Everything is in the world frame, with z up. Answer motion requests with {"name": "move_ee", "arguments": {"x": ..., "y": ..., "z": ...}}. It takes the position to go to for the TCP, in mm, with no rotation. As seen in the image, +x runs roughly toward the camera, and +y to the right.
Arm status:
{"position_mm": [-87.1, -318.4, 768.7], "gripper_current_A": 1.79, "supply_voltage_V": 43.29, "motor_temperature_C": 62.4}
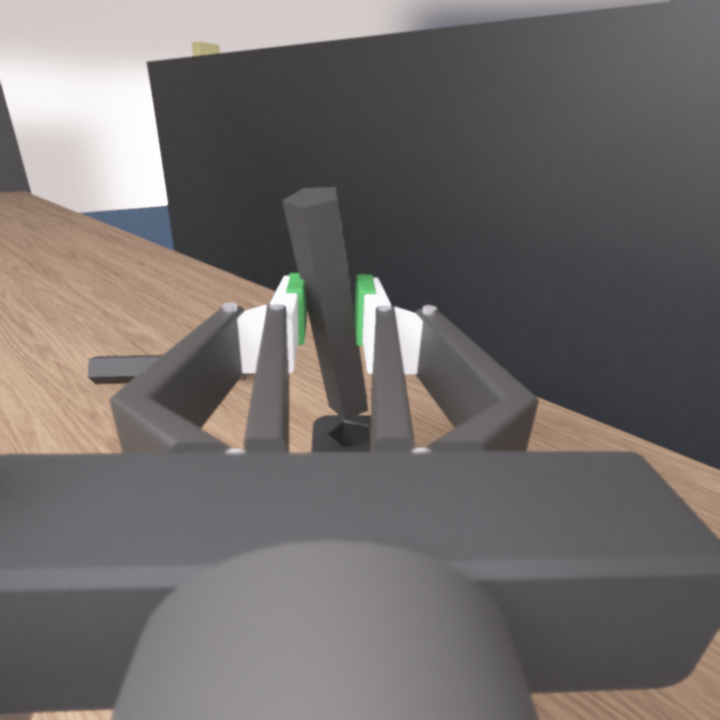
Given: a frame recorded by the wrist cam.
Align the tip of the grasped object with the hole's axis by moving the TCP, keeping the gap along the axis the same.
{"name": "move_ee", "arguments": {"x": -78.2, "y": -318.1, "z": 768.7}}

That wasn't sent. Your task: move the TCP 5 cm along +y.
{"name": "move_ee", "arguments": {"x": -87.1, "y": -268.4, "z": 768.7}}

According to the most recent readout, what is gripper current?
1.79 A
